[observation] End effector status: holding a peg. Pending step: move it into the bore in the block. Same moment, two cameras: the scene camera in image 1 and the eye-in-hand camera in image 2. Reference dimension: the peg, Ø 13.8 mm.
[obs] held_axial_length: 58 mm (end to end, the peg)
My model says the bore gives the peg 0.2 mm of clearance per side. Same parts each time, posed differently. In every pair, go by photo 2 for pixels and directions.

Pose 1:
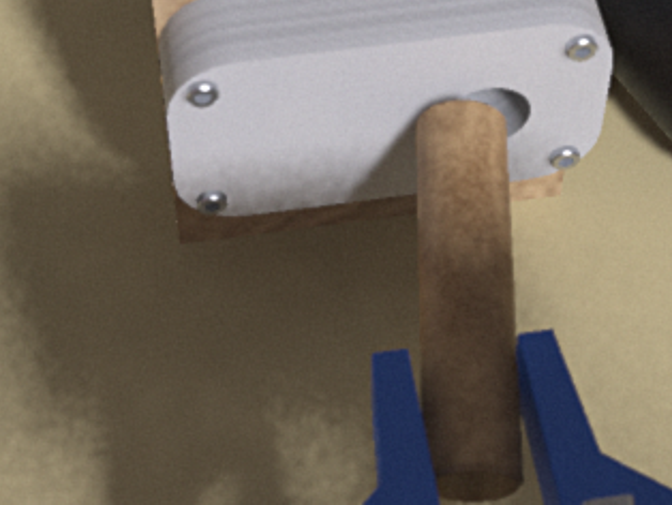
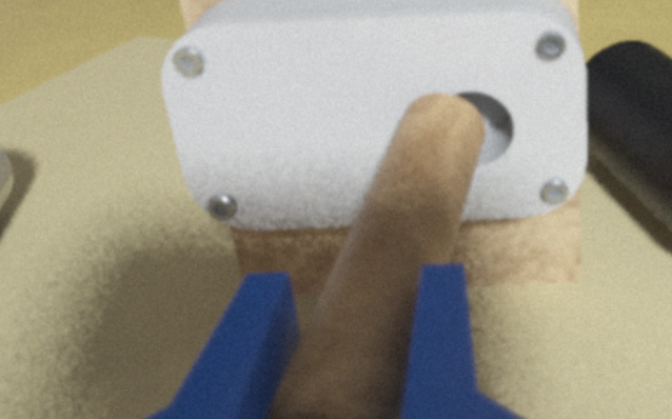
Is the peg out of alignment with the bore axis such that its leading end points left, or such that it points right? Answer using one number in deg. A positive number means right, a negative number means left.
8
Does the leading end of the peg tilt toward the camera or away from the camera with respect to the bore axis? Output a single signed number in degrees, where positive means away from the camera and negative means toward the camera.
-8
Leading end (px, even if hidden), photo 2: (444, 125)
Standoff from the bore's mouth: 1.4 mm

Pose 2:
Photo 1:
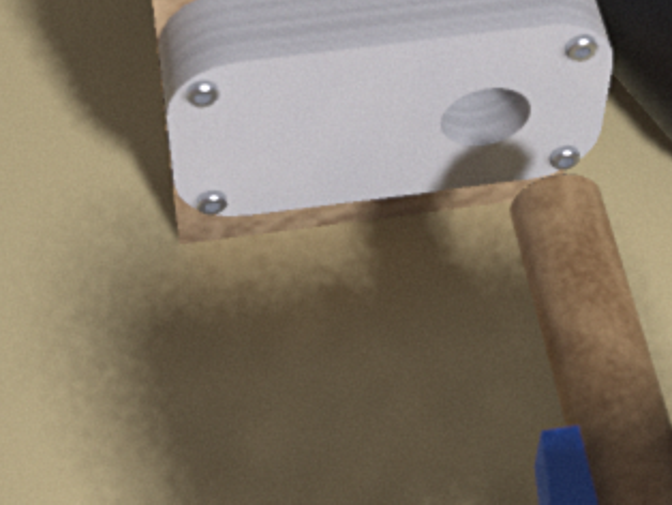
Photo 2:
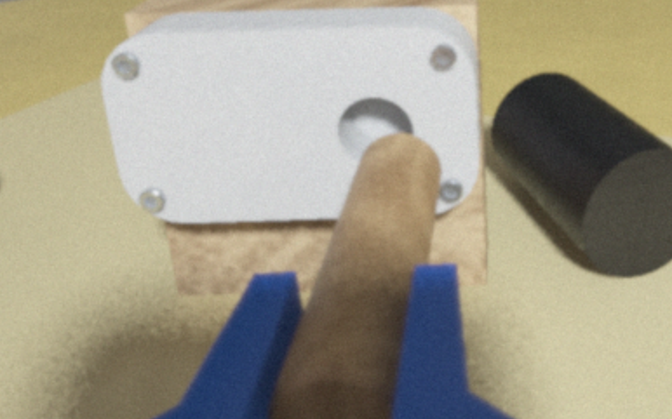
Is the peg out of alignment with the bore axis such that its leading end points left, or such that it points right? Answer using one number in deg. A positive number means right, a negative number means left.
0
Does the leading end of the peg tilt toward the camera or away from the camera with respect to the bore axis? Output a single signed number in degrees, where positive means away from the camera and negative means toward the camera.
0
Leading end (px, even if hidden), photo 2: (401, 168)
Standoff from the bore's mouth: 17.0 mm

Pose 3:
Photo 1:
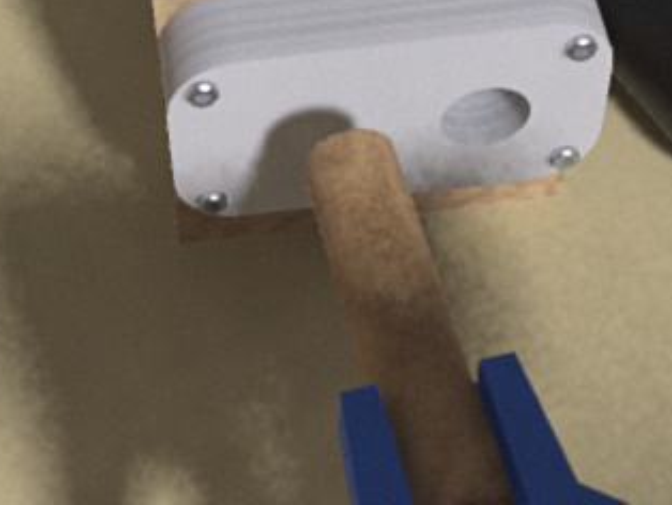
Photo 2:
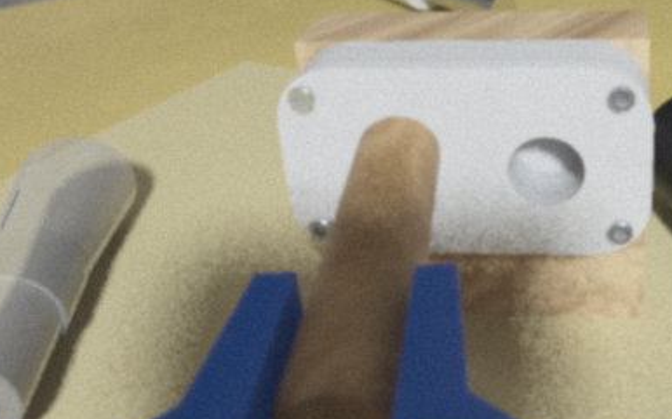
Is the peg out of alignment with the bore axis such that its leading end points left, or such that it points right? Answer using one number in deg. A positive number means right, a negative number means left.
-6
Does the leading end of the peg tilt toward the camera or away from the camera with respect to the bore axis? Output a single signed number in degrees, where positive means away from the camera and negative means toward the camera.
0
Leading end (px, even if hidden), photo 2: (399, 150)
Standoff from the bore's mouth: 11.3 mm

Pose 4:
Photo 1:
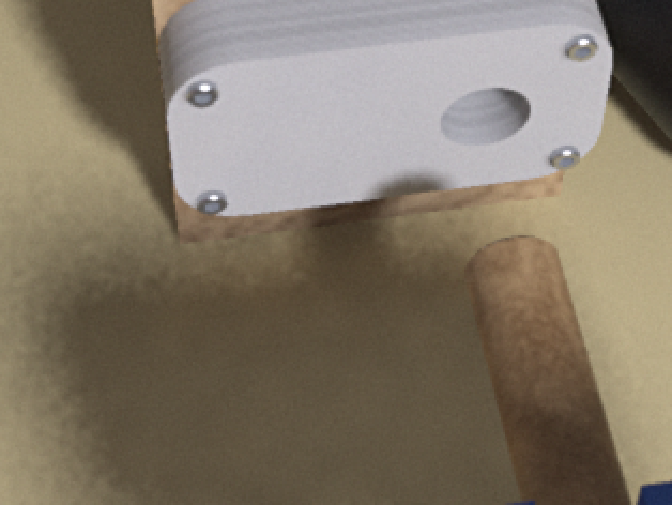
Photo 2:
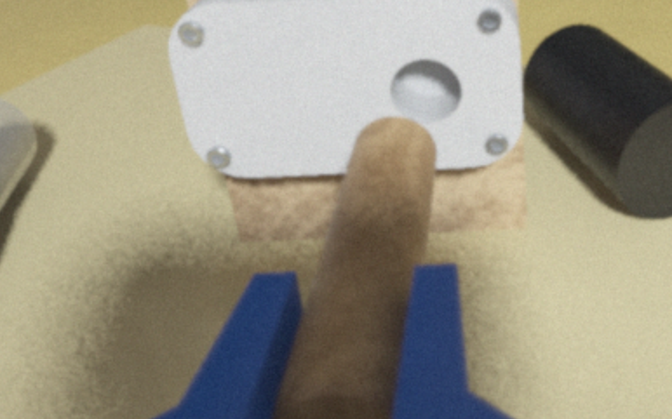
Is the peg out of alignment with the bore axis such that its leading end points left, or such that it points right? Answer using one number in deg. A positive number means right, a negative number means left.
-1
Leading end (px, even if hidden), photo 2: (395, 150)
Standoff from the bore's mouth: 28.1 mm
